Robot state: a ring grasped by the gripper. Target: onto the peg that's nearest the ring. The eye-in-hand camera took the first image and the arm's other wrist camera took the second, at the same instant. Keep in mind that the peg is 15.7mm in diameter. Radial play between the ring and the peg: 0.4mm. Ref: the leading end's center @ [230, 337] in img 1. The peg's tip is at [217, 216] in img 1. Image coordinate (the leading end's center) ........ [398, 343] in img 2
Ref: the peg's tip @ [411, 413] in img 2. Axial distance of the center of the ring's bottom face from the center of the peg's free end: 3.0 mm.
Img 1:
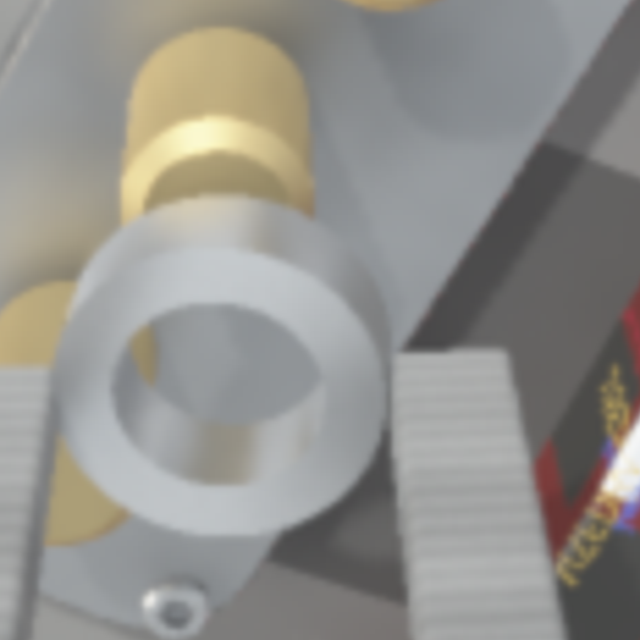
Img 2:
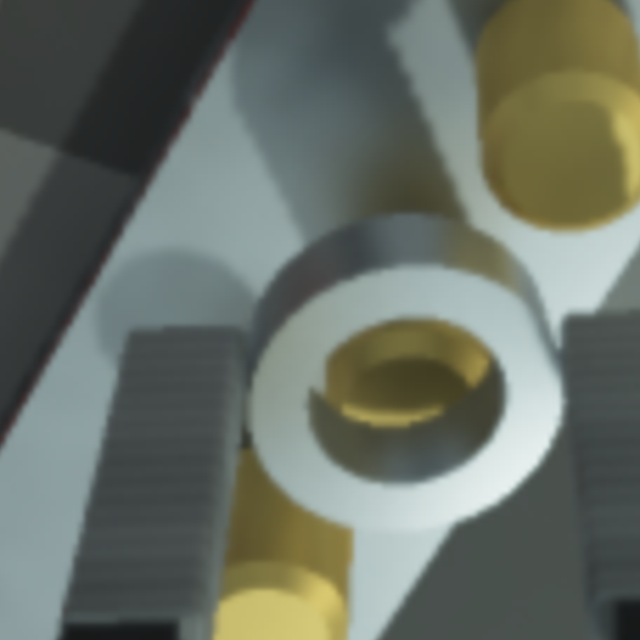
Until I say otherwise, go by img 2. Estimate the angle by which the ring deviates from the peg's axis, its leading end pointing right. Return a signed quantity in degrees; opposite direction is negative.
-6
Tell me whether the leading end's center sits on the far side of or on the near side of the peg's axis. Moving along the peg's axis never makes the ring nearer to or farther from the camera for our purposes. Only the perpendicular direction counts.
Near side
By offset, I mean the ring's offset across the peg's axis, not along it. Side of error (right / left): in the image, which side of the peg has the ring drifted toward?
Left
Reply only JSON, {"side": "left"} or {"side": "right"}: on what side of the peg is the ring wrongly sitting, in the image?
{"side": "left"}
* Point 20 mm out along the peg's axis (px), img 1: [214, 349]
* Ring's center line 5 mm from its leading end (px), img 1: [223, 370]
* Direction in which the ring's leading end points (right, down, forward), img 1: [0.03, -0.38, 0.93]
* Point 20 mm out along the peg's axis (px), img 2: [409, 559]
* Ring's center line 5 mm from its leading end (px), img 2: [404, 376]
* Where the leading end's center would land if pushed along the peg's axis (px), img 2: [398, 324]
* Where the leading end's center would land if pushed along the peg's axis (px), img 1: [230, 317]
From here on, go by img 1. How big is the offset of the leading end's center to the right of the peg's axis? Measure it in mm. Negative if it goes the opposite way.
1.2
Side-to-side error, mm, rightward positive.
1.2 mm
